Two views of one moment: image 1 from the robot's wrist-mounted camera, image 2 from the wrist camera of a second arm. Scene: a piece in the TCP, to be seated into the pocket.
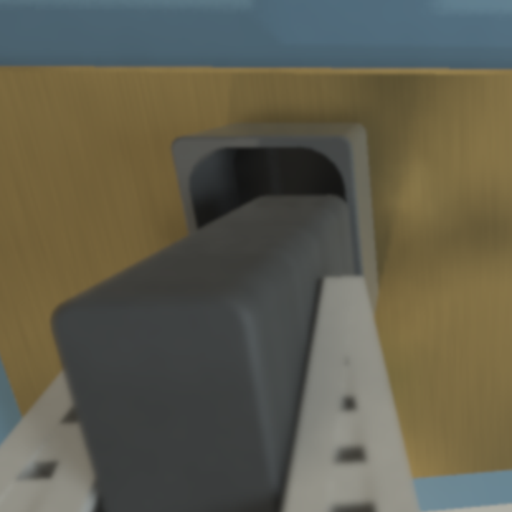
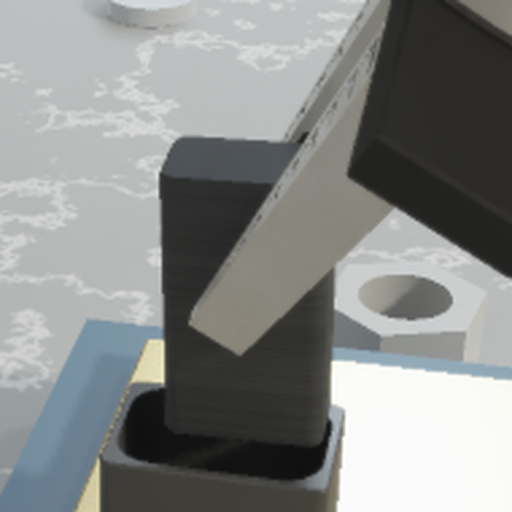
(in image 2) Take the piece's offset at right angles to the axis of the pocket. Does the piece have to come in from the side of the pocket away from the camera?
Yes
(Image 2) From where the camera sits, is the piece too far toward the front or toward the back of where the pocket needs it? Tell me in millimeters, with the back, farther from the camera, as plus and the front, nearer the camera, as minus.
+4 mm
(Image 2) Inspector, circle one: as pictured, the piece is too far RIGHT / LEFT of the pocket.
Right
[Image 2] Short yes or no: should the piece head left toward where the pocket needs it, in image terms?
Yes
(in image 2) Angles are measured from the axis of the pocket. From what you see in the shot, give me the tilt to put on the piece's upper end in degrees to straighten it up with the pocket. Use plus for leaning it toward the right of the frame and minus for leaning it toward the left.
2°
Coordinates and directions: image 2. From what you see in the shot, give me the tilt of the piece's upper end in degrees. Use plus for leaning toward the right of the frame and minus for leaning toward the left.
-2°
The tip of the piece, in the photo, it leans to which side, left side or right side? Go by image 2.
right
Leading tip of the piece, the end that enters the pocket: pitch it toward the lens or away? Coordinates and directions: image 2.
Toward the lens
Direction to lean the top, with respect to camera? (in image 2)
Away from the camera.
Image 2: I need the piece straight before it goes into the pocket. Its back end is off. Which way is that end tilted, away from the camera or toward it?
Toward the camera.
